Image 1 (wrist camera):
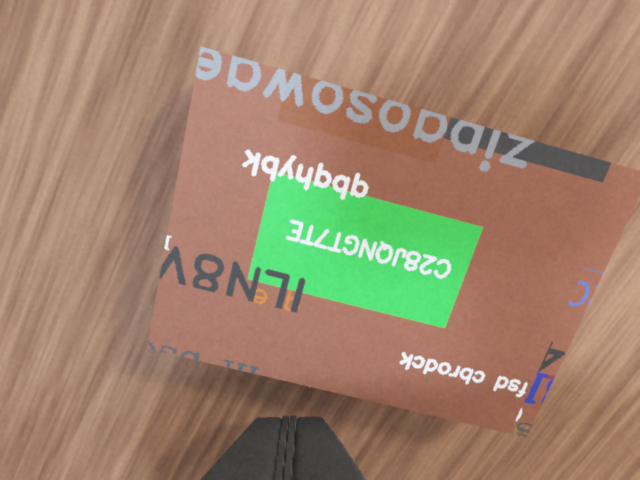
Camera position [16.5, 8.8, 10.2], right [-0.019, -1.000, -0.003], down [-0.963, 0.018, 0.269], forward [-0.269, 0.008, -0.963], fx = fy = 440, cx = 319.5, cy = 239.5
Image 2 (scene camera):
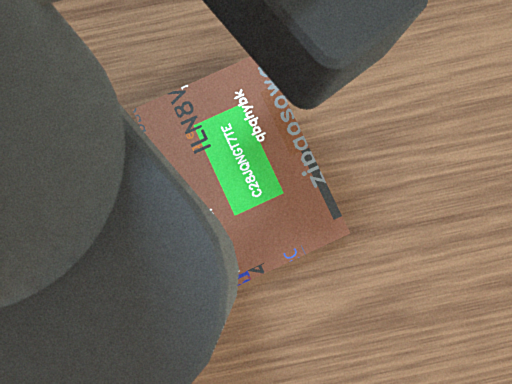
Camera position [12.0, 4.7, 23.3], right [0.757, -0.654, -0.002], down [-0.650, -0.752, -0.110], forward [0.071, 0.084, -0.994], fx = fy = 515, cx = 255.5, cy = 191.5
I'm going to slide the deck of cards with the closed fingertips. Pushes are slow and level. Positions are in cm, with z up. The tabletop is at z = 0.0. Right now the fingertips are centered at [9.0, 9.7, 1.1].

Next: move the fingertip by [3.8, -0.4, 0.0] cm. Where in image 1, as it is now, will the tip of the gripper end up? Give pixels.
[300, 292]

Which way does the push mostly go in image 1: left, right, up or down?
up

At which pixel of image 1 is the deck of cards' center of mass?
[378, 253]

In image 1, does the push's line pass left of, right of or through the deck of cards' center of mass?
Left of it

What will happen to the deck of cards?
It slides, and turns clockwise by about 15° (seen from above).

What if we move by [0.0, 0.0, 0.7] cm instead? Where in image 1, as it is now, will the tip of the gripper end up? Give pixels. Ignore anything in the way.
[288, 458]
